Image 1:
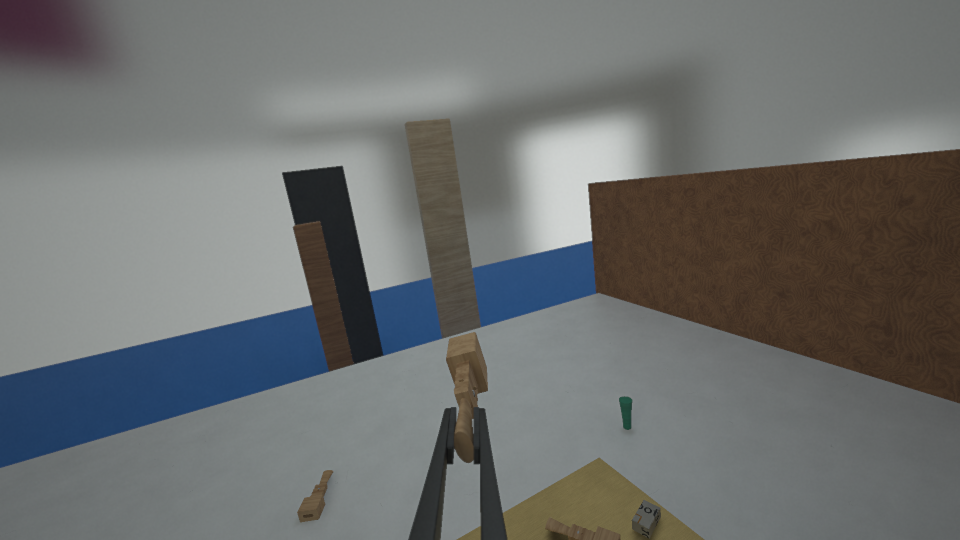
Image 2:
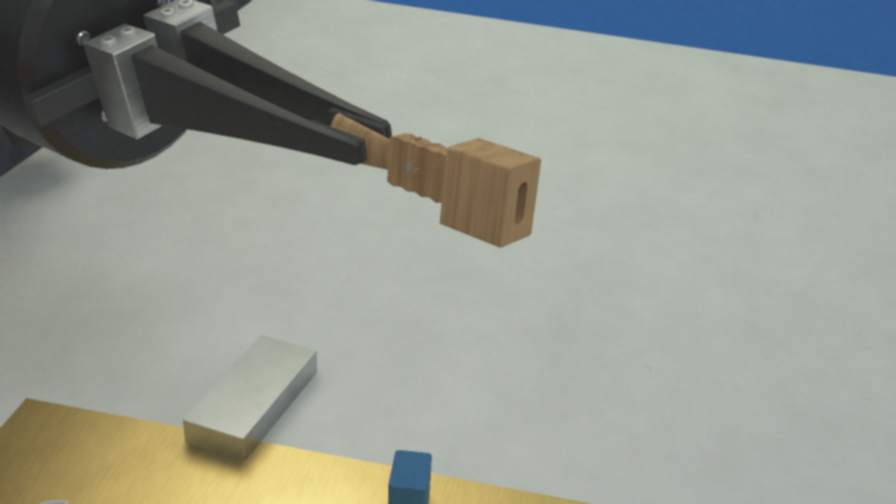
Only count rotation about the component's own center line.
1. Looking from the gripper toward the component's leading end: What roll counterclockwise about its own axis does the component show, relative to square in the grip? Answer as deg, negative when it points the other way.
16
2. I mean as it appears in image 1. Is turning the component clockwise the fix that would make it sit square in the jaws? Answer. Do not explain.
yes
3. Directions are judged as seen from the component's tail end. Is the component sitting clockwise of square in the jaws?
no
